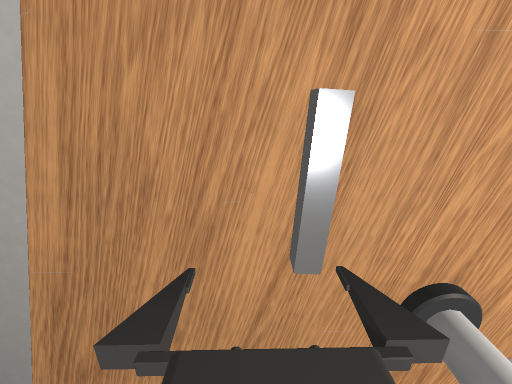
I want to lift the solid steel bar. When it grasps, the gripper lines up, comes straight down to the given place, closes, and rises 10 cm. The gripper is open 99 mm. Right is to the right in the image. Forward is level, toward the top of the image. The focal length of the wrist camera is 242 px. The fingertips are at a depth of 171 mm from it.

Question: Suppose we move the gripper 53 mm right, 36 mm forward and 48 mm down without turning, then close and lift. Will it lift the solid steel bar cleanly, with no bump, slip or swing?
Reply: No

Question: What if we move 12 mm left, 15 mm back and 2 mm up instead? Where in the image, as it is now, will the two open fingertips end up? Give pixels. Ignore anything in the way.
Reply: [179, 290] and [317, 288]

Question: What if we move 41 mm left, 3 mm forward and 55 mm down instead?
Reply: [163, 229] and [271, 228]

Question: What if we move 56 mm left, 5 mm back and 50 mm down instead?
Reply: [145, 239] and [255, 238]

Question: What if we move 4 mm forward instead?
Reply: [195, 265] and [336, 263]

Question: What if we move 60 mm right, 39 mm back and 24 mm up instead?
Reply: [283, 340] and [428, 337]

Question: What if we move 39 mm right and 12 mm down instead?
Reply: [250, 258] and [380, 257]

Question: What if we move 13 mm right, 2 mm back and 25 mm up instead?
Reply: [209, 299] and [370, 296]

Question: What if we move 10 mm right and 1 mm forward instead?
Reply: [210, 268] and [350, 266]
